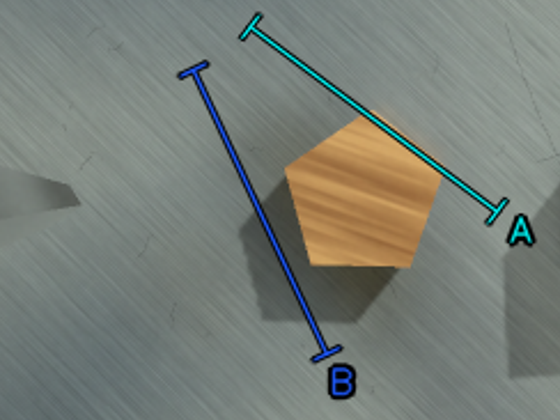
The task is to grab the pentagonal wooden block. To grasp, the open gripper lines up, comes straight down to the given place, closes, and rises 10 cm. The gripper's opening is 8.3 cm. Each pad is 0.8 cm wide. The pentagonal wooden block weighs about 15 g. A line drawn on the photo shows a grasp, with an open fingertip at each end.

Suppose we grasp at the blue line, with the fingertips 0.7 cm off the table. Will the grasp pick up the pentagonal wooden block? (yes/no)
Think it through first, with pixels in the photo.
Open fingertips: (193, 69) and (326, 353)
Way in: clear.
Between the pads: nothing. They close 0.5 cm to the side of it.
Answer: no
